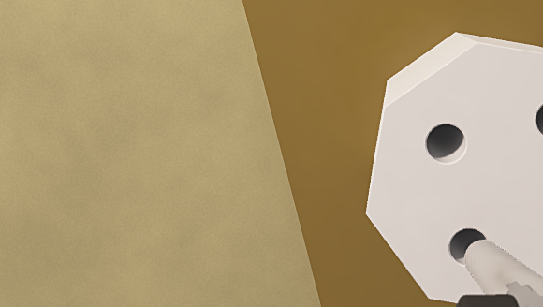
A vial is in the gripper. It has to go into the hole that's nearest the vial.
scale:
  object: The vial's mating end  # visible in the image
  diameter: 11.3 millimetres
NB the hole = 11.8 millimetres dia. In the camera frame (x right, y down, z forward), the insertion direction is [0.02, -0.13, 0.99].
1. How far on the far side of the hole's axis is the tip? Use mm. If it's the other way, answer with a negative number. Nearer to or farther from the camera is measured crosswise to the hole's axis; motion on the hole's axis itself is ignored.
-0.2
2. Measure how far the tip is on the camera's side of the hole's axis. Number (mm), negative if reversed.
+0.2
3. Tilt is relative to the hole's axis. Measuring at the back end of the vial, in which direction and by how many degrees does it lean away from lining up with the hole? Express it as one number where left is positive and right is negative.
-5°
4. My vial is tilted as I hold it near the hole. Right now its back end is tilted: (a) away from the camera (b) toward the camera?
b
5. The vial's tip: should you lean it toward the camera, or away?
toward
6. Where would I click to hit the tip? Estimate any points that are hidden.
(483, 259)
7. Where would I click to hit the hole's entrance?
(469, 247)
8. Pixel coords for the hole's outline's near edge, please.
(463, 230)
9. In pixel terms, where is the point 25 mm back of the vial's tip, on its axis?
(499, 274)
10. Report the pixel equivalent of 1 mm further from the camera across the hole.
3.1
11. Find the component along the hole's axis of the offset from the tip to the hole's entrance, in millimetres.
10.7
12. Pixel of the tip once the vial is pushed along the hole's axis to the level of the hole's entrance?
(478, 244)
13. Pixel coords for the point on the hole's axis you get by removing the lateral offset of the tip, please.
(473, 263)
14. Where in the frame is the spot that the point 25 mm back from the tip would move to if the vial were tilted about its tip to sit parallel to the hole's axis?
(498, 303)
